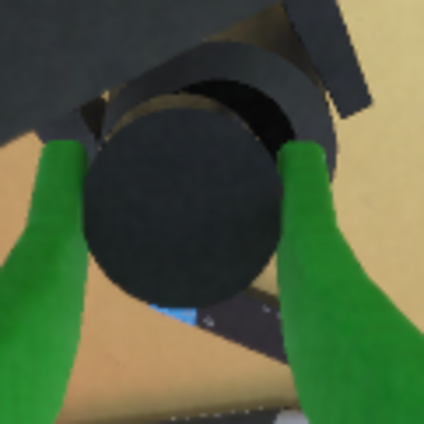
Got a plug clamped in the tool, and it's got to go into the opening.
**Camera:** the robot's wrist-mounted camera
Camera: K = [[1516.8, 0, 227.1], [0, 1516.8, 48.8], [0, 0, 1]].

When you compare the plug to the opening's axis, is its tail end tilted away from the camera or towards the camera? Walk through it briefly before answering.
Tip at (178, 154)
30 mm back along its center line: (182, 194)
If it were straight, that would be at (177, 262)
The difference has a component of 64.0 px towards the camera
At about 9.05 px/mm, that's 64.0 / 9.05 = 7.1 mm
Its tail end leans asin(7.1 / 30) = 14° that way, so its tip points away from the camera
So: towards
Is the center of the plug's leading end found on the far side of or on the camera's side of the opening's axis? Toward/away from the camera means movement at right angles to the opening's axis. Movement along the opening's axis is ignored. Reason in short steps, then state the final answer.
Tip at (178, 154), opening at (218, 154)
Gap along the axis ≈ 1.8 mm
Pushed straight in, it lands at (179, 148)
Its miss has a component of 6.2 px towards the camera
Scale that way ≈ 7.65 px/mm
Offset = 6.2 / 7.65 = 0.8 mm
So: camera's side
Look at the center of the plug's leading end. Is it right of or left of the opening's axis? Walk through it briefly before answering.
Tip at (178, 154), opening at (218, 154)
Gap along the axis ≈ 1.8 mm
Pushed straight in, it lands at (179, 148)
Its miss has a component of 39.6 px left
Scale that way ≈ 8.19 px/mm
Offset = 39.6 / 8.19 = 4.8 mm
So: left
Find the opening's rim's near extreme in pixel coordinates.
(217, 79)
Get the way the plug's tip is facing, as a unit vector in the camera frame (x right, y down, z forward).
[-0.04, -0.07, 1.00]
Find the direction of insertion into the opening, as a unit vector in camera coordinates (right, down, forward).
[-0.02, -0.30, 0.95]
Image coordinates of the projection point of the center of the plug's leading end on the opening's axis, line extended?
(219, 159)
